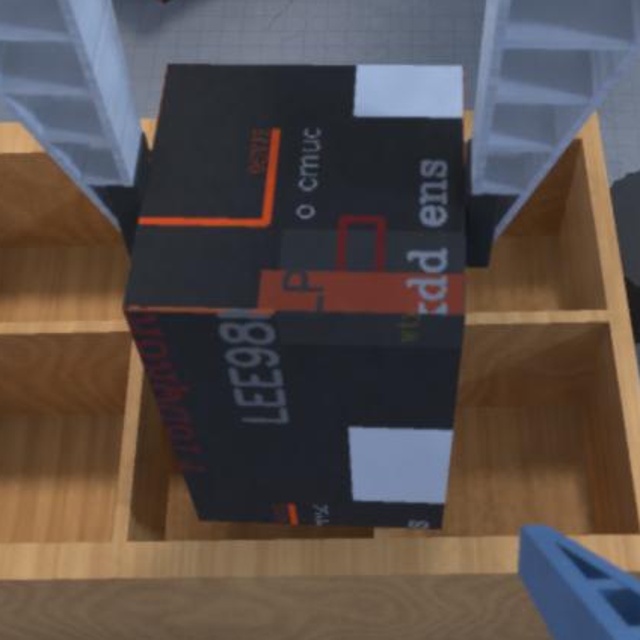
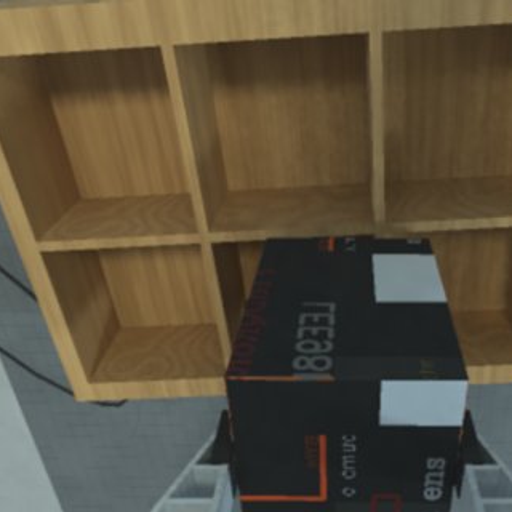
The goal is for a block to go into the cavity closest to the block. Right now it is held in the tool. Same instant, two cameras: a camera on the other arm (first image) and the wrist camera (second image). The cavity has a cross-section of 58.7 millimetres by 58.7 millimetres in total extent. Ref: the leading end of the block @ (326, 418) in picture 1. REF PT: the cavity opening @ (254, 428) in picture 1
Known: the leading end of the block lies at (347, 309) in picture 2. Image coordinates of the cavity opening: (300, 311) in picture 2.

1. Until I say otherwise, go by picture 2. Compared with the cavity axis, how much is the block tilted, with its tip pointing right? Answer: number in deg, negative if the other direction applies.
1
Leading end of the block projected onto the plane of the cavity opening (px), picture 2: (347, 306)
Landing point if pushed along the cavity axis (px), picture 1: (327, 423)
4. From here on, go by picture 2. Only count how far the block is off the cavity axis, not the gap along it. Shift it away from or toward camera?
Away
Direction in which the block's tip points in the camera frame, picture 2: [0.01, -0.57, 0.82]
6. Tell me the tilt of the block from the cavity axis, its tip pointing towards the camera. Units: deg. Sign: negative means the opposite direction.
-1
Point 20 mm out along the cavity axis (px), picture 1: (246, 390)
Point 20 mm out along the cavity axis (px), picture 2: (296, 338)
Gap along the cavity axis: 3 mm
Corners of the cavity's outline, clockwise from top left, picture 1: (146, 330), (369, 326), (374, 538), (126, 541)
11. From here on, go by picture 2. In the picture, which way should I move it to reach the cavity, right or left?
left
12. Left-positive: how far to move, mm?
18 mm
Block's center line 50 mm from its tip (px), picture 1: (315, 303)
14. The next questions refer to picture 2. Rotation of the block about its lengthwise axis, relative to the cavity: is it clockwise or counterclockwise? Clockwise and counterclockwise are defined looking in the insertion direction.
Clockwise
